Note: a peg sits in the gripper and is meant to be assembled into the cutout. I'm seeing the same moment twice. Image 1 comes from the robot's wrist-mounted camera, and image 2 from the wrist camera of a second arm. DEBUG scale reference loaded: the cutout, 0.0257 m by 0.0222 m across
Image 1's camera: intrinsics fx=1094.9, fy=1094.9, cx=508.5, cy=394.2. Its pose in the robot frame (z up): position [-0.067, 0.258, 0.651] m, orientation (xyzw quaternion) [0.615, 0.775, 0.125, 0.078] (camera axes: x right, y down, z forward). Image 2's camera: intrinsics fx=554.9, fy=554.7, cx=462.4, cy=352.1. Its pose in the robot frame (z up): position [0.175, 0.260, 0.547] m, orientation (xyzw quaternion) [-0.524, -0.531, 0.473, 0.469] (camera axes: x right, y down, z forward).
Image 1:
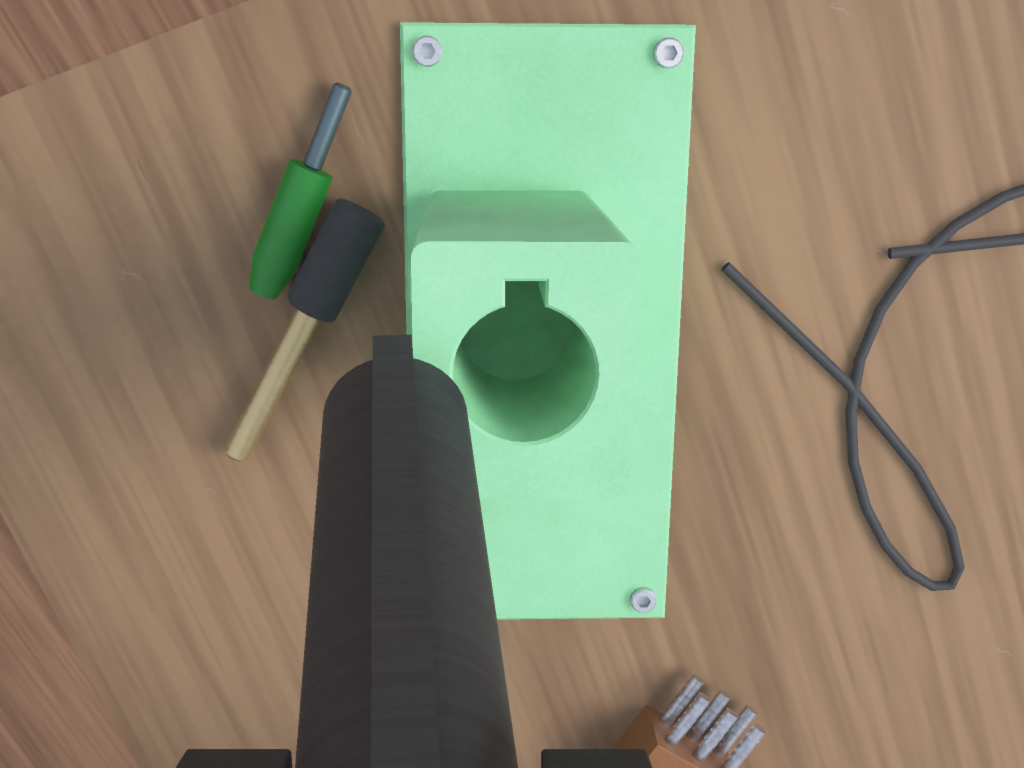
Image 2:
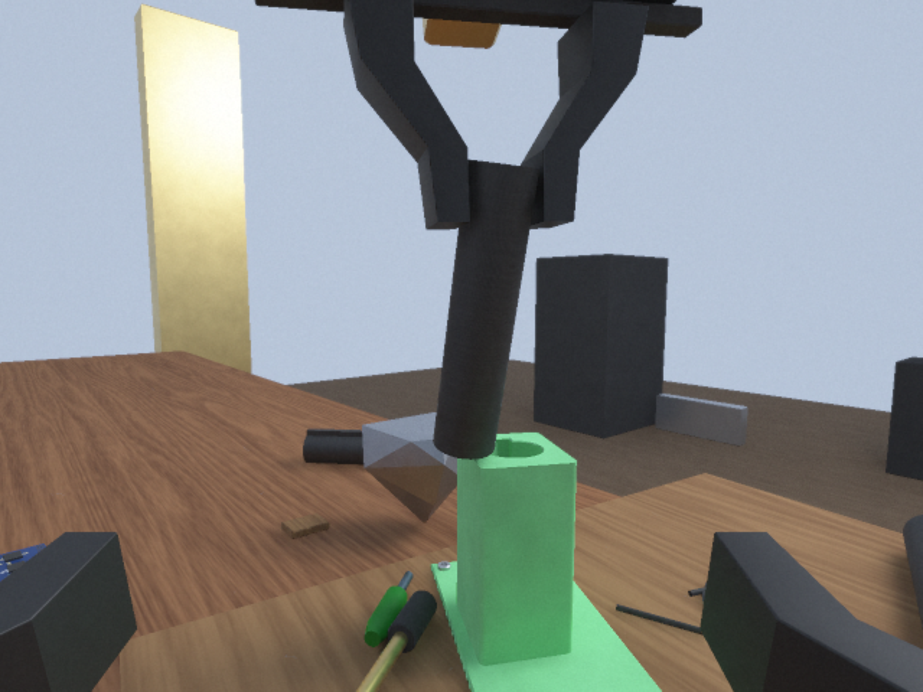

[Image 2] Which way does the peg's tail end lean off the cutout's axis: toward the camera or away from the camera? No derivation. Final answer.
Toward
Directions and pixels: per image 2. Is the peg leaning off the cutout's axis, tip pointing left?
Yes
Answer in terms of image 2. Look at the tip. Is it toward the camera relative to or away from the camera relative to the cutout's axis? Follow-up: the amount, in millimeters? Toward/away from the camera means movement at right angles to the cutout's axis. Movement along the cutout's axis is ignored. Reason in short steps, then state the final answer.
Image 2: tip at (463, 443), cutout at (512, 448)
Image 1: tip at (395, 420), cutout at (524, 375)
Let g be the gap along the axis, d the offset away from image 2's camera, and s the offset to the right in image 2
s ≈ -17.4 mm
In image 2 it looks 1.2 mm out along the axis: 0.96 g + 0.28 d + 0.01 s = 1.2
In image 1 it looks 3.4 mm out along the axis: 0.28 g - 0.87 d + 0.41 s = 3.4
Solving: g = 4.5 mm, d = -10.6 mm
So: 10.6 mm toward
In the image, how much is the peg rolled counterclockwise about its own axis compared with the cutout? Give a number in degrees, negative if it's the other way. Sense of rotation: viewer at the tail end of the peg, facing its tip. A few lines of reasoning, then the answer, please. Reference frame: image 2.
Across its tip, its midline runs from (433, 443) to (493, 443)
Matched to the cutout, that would run from (433, 443) to (493, 444)
So it's rolled about 0°
So: 0
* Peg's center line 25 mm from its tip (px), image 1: (398, 518)
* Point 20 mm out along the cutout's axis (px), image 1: (531, 414)
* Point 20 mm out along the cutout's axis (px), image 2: (513, 394)
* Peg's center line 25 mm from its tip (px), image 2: (473, 377)
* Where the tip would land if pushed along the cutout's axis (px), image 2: (463, 456)
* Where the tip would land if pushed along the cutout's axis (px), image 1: (397, 410)
